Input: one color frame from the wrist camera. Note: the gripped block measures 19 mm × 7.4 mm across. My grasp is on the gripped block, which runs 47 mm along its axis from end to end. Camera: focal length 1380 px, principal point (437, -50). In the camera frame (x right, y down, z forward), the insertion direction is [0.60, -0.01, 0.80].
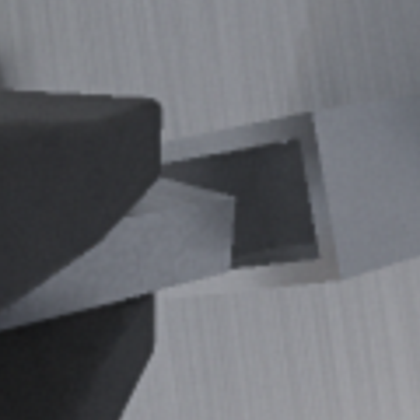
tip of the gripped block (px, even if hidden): (167, 214)
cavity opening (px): (225, 210)
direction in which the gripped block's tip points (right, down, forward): [0.57, 0.02, 0.82]
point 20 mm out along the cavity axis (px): (60, 248)
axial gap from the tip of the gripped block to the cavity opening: 0.24 cm
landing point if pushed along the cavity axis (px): (184, 210)
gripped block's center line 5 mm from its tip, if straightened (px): (128, 222)

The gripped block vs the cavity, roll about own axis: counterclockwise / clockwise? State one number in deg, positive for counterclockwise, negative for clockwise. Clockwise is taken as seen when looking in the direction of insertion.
-17.8

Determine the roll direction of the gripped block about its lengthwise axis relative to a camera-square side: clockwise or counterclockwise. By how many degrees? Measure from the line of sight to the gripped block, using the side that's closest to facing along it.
clockwise, 19.0°

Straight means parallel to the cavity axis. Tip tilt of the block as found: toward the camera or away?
As found, the tip is tilted 2.9° away from the camera.

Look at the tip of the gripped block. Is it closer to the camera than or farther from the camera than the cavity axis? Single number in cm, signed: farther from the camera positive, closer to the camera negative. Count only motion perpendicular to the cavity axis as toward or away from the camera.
+0.58

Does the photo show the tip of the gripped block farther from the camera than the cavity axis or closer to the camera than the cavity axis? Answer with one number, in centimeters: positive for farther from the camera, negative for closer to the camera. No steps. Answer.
+0.58
